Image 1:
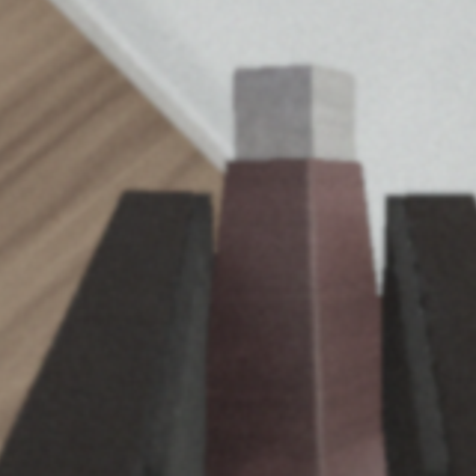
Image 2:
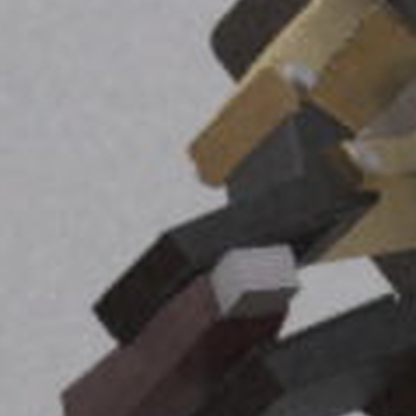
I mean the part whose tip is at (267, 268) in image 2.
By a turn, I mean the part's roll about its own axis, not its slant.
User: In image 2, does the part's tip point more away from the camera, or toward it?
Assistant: toward

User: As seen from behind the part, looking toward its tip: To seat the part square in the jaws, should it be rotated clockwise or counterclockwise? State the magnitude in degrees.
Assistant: clockwise, 22 degrees
